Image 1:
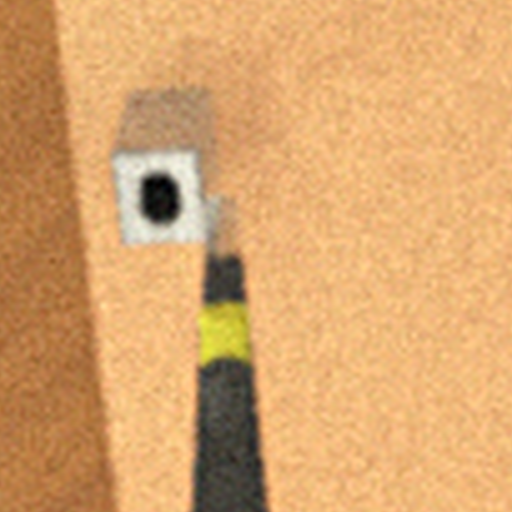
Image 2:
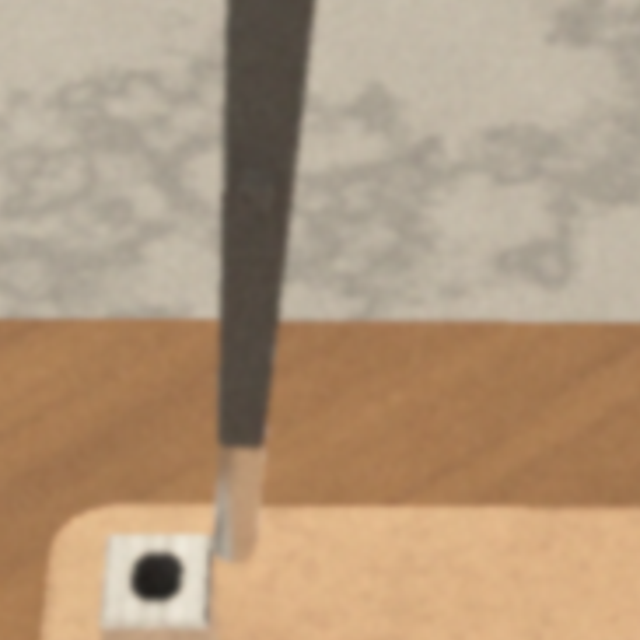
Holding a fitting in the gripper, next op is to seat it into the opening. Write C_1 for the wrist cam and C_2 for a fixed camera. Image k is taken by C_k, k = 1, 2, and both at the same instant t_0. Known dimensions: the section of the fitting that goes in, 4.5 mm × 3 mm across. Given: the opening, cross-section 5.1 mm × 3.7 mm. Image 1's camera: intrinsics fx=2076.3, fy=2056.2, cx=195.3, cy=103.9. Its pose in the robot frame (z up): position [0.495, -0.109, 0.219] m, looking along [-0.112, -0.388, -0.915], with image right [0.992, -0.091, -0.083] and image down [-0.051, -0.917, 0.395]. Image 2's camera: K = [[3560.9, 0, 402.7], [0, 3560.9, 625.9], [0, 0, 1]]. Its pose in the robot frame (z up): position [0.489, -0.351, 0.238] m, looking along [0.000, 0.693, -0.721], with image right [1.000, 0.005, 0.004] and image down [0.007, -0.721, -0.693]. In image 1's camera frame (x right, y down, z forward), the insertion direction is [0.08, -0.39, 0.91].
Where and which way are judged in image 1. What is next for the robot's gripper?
Tilt the fitting's back end 5° to the left, pivoting on its tip. Roll it 4° anticlockwise, as seen from its back end. Move the fitting 5.3 mm to the left and 1.2 mm further from the camera. Then push it straight in.
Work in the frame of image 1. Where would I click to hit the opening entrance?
(159, 198)
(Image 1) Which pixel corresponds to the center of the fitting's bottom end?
(222, 217)
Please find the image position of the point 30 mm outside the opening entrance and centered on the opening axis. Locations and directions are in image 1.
(116, 387)
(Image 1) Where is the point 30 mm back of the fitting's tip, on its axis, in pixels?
(227, 427)
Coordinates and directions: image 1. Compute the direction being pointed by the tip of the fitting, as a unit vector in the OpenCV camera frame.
[0.00, -0.42, 0.91]
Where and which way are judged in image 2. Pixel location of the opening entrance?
(157, 576)
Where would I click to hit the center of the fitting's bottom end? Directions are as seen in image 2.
(235, 540)
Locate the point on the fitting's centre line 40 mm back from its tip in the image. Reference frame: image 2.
(268, 75)
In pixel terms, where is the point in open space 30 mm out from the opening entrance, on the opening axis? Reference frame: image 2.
(134, 234)
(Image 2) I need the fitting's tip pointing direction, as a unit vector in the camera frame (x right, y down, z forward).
[-0.08, 0.66, 0.74]
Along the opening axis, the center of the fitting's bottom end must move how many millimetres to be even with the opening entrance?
3.7 mm
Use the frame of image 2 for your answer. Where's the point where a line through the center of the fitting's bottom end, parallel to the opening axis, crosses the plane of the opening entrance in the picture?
(237, 579)
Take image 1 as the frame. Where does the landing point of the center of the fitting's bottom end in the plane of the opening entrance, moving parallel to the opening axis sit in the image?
(225, 197)
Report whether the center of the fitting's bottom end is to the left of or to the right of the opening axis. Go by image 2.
right
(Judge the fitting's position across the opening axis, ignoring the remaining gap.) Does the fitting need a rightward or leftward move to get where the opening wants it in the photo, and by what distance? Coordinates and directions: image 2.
Leftward, 5.4 mm
